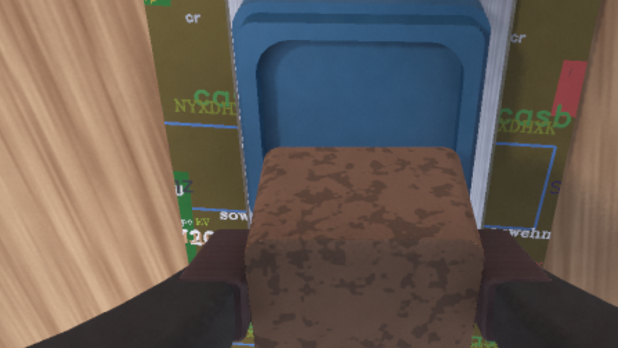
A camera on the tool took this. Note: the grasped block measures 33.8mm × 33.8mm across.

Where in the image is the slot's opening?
x=358, y=139
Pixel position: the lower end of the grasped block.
x=361, y=229
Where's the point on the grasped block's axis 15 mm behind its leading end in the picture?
x=362, y=280
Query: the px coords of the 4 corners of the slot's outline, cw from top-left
x=252, y=39, x=467, y=42, x=448, y=224, x=267, y=220
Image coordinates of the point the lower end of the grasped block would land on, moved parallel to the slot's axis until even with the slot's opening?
x=363, y=160
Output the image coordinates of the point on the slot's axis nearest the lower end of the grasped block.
x=355, y=205
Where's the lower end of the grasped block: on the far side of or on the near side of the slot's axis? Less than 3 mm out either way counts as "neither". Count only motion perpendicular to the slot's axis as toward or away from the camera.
Far side
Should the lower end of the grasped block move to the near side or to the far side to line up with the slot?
Near side
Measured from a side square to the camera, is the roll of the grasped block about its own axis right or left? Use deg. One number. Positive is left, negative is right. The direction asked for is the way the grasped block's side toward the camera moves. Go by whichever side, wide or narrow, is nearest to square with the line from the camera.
-1
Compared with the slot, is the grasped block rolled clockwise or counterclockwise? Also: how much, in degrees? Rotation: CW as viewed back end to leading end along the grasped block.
0 degrees
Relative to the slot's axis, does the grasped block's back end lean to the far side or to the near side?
Far side
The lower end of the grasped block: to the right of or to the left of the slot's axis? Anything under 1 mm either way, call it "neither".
Right
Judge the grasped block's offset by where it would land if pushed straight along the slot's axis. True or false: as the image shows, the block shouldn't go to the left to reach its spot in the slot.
False
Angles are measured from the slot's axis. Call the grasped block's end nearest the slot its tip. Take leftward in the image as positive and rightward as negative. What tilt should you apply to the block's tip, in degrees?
-2°
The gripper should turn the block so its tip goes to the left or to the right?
So the tip goes to the right.
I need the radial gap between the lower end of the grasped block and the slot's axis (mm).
5.1 mm
